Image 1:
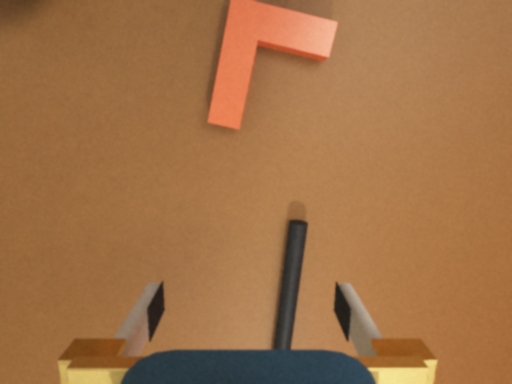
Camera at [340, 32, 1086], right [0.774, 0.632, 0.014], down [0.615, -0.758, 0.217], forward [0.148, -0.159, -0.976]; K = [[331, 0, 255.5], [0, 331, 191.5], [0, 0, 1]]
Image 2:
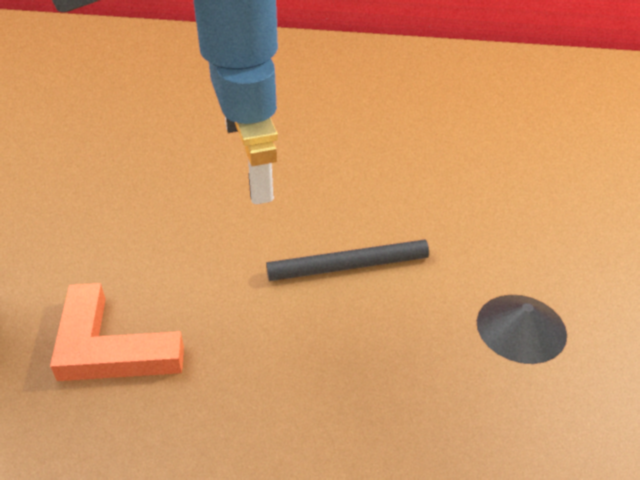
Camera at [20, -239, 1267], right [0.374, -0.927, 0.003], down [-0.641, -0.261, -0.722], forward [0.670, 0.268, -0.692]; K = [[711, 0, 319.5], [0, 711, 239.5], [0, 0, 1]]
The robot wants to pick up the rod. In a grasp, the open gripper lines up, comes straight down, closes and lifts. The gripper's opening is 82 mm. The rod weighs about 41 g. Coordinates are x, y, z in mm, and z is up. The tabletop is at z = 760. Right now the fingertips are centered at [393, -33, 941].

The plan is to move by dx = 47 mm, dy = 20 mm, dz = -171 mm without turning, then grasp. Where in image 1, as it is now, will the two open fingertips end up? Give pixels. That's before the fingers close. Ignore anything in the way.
[258, 218] and [340, 219]

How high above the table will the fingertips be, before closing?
10 mm

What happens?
It's held firmly, and lifts cleanly.
